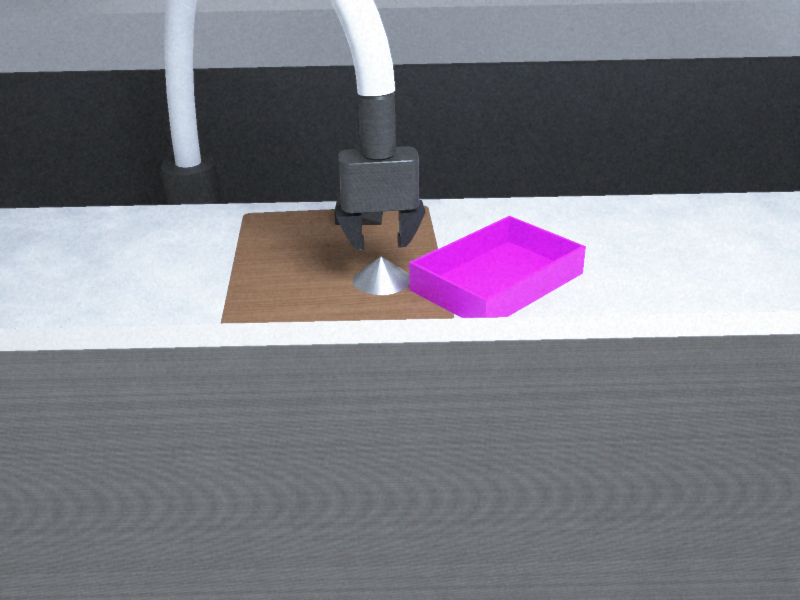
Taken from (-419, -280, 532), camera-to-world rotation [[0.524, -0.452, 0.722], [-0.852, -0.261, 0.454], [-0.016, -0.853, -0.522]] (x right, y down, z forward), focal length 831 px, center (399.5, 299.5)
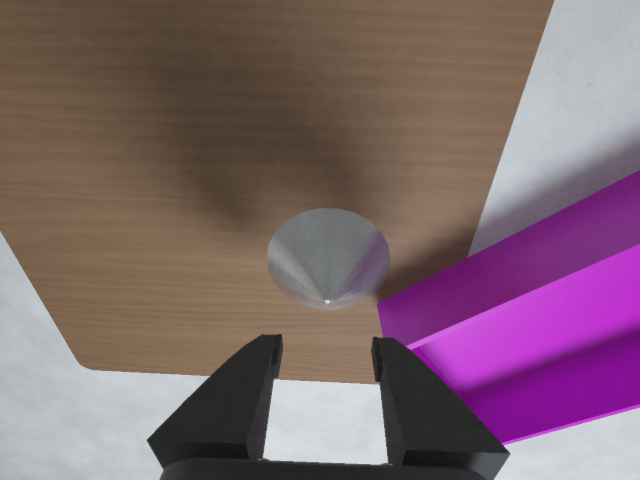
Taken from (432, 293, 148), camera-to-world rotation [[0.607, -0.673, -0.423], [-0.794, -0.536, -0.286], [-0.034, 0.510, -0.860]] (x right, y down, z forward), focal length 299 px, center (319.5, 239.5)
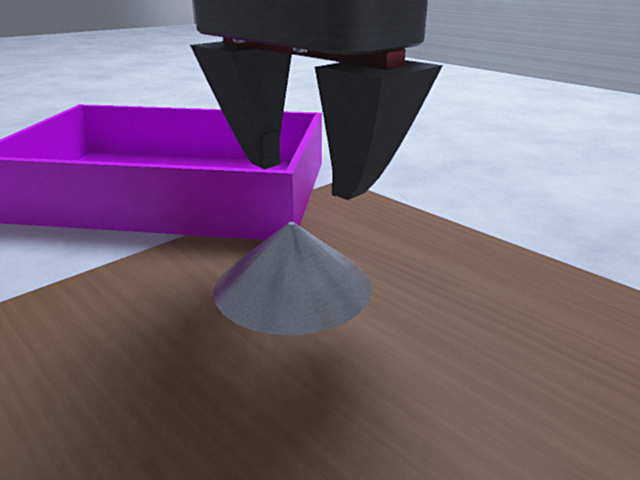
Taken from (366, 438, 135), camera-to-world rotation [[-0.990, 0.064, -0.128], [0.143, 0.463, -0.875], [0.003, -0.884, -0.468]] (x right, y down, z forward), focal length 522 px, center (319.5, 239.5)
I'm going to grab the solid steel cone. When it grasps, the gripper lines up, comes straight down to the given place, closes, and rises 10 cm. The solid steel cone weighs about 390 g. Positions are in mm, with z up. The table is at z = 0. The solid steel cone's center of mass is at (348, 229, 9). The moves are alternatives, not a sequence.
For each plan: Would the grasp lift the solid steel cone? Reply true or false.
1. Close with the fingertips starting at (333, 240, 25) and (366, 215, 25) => false
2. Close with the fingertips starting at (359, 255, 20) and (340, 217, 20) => false
